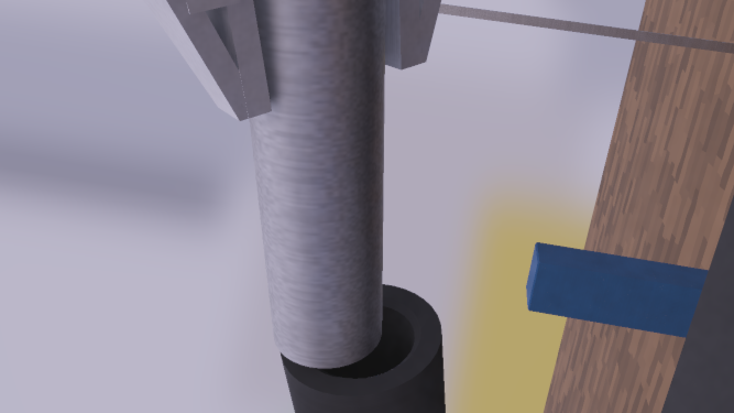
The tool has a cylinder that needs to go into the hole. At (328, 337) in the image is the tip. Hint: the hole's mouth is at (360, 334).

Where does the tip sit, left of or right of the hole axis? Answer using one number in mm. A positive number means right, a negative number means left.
-5
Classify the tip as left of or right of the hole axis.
left
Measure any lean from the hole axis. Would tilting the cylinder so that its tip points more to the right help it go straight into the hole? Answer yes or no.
yes
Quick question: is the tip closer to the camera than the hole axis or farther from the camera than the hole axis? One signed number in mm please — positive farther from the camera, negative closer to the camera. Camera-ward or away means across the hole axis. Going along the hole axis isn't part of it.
0
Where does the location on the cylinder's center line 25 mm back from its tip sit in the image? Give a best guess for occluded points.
(322, 208)
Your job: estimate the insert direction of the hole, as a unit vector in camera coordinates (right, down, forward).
[0.07, 0.81, 0.59]
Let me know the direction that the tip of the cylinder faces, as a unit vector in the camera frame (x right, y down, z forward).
[-0.03, 0.82, 0.57]
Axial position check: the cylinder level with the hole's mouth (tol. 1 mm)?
yes
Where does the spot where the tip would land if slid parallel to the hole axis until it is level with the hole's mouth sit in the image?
(329, 341)
